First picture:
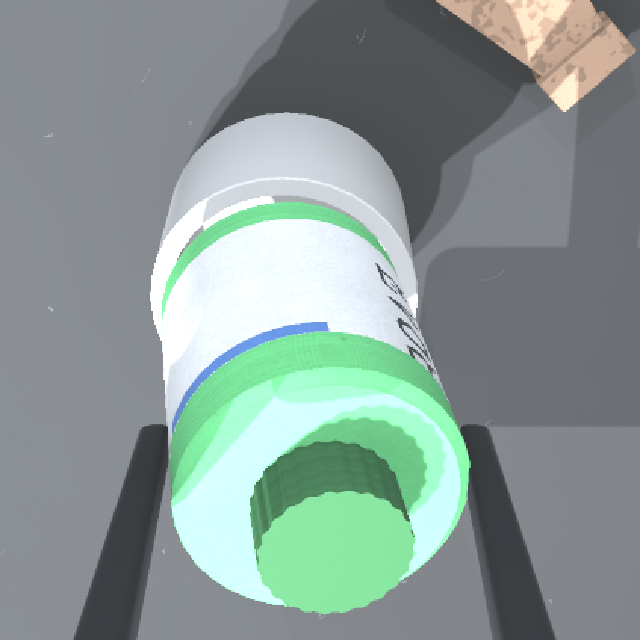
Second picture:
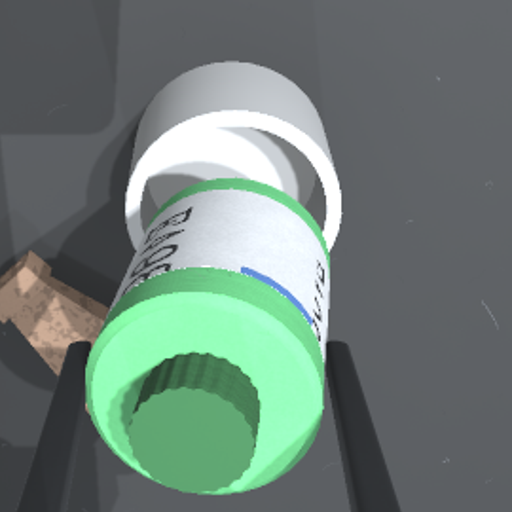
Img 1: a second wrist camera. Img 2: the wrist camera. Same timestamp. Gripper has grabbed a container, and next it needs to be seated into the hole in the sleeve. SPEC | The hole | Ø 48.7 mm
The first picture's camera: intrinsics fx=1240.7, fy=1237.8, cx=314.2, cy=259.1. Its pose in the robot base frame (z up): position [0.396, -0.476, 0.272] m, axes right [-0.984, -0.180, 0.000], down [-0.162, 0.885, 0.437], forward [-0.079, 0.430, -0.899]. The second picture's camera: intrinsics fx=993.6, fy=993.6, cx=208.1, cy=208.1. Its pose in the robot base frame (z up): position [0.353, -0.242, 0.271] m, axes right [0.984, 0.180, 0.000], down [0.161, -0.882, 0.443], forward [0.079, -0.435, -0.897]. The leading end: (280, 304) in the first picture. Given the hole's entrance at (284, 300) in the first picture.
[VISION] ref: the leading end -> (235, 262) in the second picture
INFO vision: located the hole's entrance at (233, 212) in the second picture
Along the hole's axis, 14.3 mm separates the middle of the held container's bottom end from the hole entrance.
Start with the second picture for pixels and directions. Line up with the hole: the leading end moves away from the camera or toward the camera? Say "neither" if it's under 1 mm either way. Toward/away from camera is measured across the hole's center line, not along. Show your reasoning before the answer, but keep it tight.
The second picture: leading end at (235, 262), hole at (233, 212)
The first picture: leading end at (280, 304), hole at (284, 300)
Let g be the gap along the axis, d the offset away from the second picture's camera, and s the offset to the right in the second picture
s ≈ -0.1 mm
In the second picture it looks 12.4 mm out along the axis: 0.45 g + 0.89 d = 12.4
In the first picture it looks 0.8 mm out along the axis: 0.47 g - 0.88 d + 0.1 s = 0.8
Solving: g = 14.3 mm, d = 6.7 mm
Answer: Toward
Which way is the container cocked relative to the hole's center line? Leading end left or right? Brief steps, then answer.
Leading end at (235, 262)
50 mm back along its center line: (208, 371)
If it were straight, that would be at (241, 381)
The difference has a component of 32.4 px left
At about 4.87 px/mm, that's 32.4 / 4.87 = 6.7 mm
Its rear end leans asin(6.7 / 50) = 8° that way, so its leading end points right
Answer: Right
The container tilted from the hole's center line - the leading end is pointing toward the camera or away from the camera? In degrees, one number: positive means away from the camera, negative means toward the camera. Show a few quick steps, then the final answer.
Leading end at (235, 262)
50 mm back along its center line: (208, 371)
If it were straight, that would be at (241, 381)
The difference has a component of 9.8 px toward the camera
At about 4.0 px/mm, that's 9.8 / 4.0 = 2.4 mm
Its rear end leans asin(2.4 / 50) = 3° that way, so its leading end points away from the camera
Answer: 3
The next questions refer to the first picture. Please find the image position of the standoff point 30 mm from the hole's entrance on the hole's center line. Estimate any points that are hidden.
(280, 374)
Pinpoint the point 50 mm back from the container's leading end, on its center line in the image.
(315, 457)
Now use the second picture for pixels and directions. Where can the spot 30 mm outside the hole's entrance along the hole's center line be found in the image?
(236, 270)
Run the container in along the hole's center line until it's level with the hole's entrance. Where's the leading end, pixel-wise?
(234, 235)
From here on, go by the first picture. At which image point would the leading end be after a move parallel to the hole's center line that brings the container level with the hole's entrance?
(282, 272)
